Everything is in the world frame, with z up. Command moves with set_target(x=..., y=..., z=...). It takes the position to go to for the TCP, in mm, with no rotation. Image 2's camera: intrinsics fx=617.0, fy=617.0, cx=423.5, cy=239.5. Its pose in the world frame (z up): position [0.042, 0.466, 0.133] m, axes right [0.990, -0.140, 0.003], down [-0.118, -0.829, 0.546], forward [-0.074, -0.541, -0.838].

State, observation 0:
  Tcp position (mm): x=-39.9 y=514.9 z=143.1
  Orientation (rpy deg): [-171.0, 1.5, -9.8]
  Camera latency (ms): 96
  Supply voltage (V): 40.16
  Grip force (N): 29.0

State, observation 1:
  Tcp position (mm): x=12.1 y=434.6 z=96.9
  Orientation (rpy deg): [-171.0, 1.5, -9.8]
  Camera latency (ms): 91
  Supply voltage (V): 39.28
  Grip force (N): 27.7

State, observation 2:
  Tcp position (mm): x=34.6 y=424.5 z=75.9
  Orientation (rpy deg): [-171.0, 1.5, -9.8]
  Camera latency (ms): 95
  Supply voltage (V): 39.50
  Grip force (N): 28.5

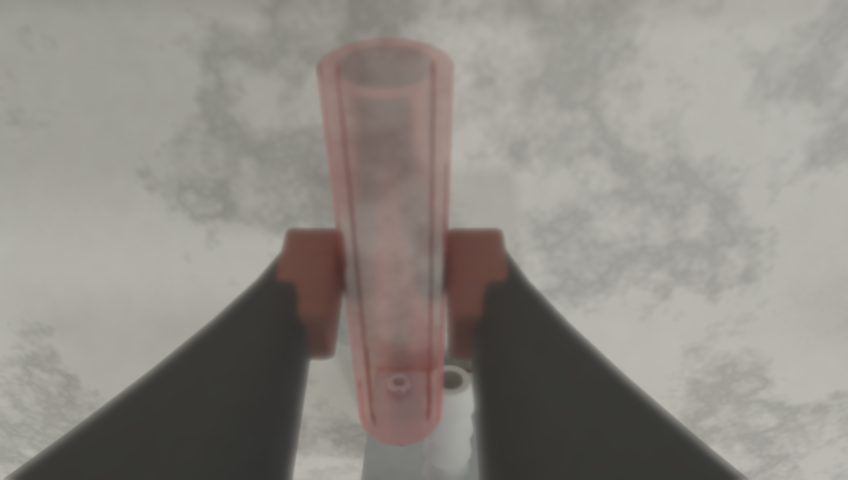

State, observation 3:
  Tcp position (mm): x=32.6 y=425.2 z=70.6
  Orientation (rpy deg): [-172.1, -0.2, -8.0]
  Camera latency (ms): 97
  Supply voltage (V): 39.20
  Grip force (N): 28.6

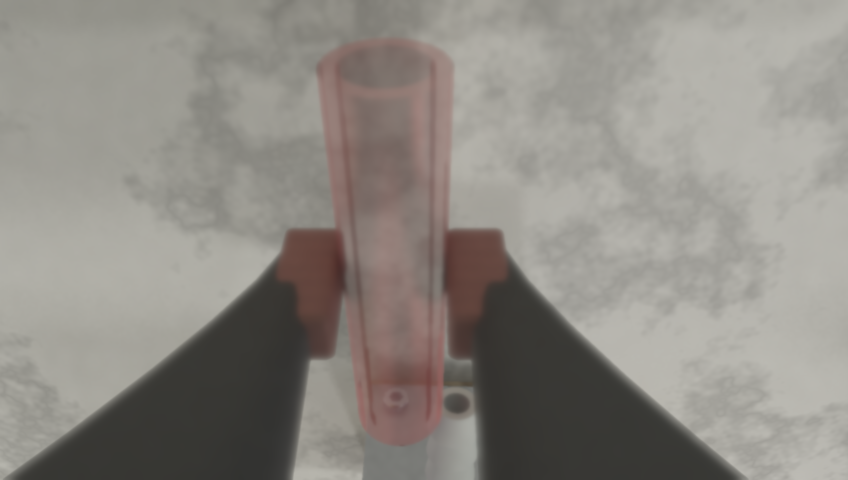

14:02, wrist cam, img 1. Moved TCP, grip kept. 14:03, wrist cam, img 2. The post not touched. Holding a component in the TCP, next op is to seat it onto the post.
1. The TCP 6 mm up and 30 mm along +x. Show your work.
Now at x=32.6 y=425.2 z=70.6
Move by x=30.0 y=0.0 z=6.0
x: 32.6 + 30.0 = 62.6
y: 425.2 + 0.0 = 425.2
z: 70.6 + 6.0 = 76.6
Answer: set_target(x=62.6, y=425.2, z=76.6)
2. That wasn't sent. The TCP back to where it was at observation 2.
set_target(x=34.6, y=424.5, z=75.9)
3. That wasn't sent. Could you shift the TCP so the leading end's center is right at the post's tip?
set_target(x=40.6, y=420.7, z=66.4)
